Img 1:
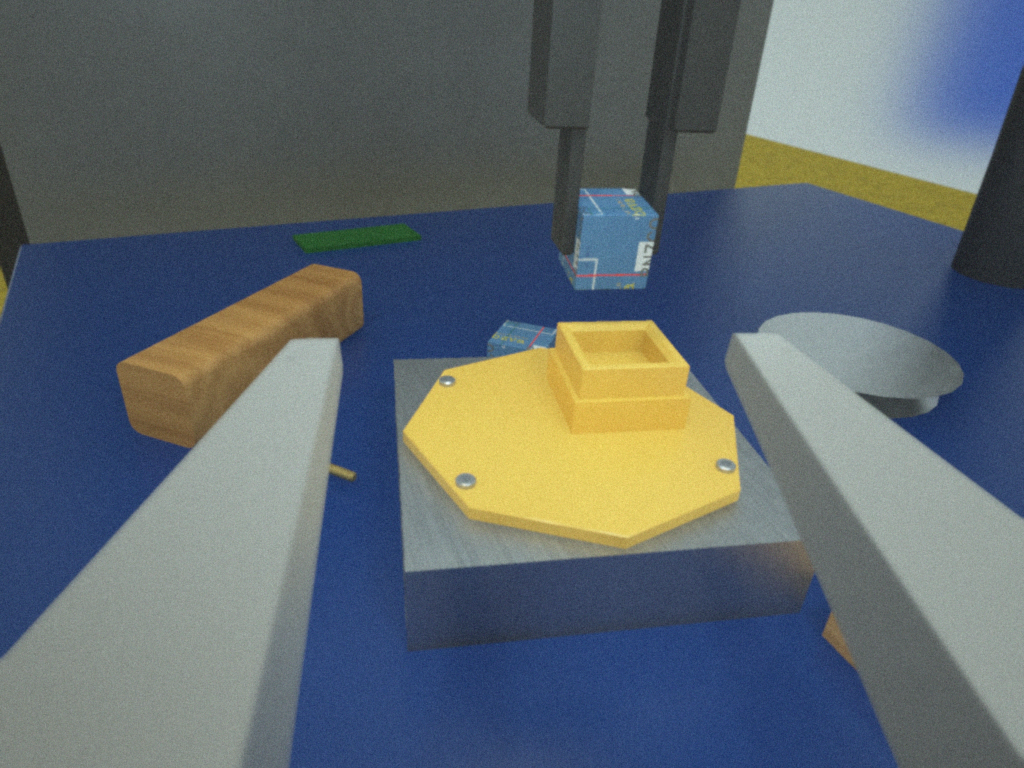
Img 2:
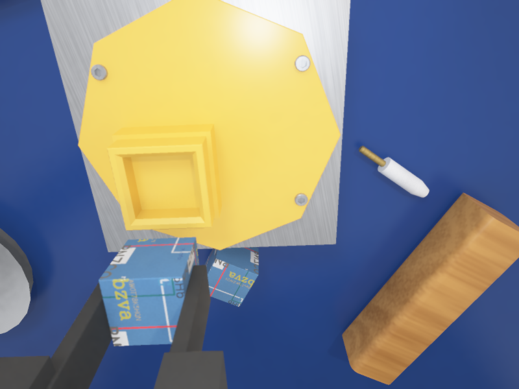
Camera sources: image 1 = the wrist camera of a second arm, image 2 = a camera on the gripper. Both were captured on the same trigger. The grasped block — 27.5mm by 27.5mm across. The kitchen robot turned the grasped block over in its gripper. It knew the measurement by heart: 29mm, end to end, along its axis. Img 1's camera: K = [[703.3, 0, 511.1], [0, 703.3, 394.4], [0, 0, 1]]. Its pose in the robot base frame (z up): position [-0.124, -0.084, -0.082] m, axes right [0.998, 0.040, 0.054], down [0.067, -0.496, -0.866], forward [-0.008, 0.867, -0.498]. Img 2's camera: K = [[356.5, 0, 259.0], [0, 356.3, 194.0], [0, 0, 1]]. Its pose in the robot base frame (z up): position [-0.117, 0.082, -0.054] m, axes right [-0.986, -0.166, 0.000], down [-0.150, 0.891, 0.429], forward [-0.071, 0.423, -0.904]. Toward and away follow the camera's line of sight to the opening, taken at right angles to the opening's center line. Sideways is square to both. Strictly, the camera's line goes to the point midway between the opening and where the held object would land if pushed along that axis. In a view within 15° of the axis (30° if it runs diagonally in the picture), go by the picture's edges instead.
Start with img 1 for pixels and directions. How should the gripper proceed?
Swing the grasped block's back end 5 deg away from the camera, pivoting on its leading end. Move the grasped block 1.09 cm right and 2.59 cm toward the camera. Then guide it straight in.
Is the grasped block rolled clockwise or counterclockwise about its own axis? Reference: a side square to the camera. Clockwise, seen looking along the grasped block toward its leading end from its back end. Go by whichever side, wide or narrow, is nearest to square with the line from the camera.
Counterclockwise
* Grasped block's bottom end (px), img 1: (600, 273)
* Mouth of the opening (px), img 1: (620, 342)
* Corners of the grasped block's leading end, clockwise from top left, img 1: (558, 259), (624, 258), (645, 288), (574, 290)
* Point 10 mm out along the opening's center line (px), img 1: (624, 317)
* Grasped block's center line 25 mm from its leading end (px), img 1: (609, 211)
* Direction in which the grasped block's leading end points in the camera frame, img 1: [-0.06, 0.82, 0.57]
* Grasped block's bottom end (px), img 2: (166, 267)
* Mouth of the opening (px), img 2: (161, 190)
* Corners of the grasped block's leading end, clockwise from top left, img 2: (128, 239), (196, 236), (202, 293), (138, 296)
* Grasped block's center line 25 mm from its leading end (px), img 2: (149, 305)
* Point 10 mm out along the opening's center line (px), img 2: (155, 200)
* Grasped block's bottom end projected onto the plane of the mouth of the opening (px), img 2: (175, 245)
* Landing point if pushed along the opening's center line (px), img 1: (595, 312)
